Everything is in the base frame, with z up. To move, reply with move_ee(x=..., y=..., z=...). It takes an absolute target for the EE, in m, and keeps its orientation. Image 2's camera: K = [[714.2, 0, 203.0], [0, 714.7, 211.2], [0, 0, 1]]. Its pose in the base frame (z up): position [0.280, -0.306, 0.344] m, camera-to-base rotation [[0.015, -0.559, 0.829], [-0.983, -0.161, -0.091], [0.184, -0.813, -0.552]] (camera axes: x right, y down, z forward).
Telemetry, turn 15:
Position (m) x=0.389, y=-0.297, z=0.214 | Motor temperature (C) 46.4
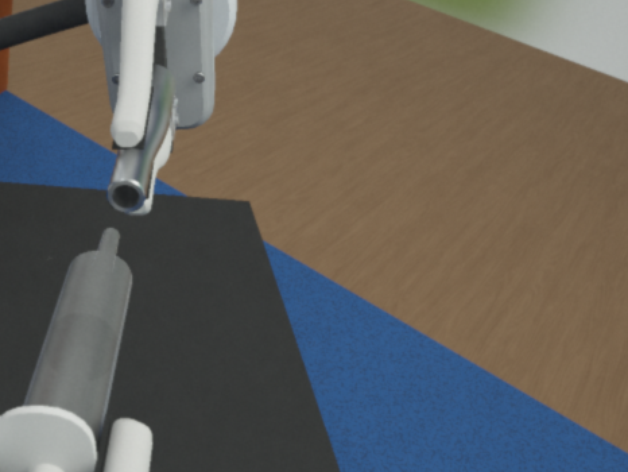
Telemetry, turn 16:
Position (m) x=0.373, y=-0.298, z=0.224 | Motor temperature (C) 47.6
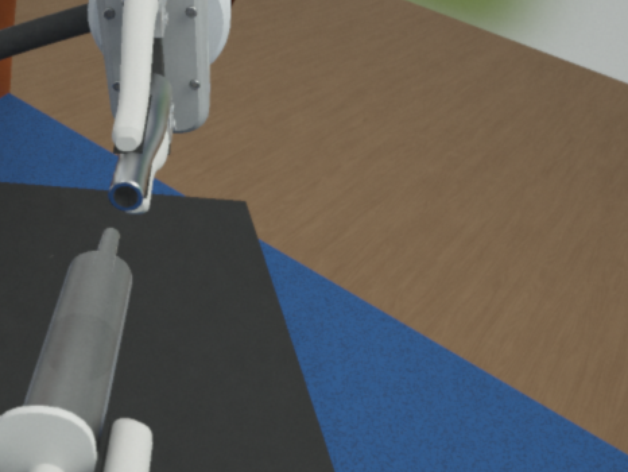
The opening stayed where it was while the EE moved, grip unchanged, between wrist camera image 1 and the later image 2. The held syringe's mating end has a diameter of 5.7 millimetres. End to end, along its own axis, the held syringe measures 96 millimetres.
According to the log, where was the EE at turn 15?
x=0.389, y=-0.297, z=0.214
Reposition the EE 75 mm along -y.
move_ee(x=0.373, y=-0.373, z=0.224)
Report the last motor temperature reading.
47.6 C
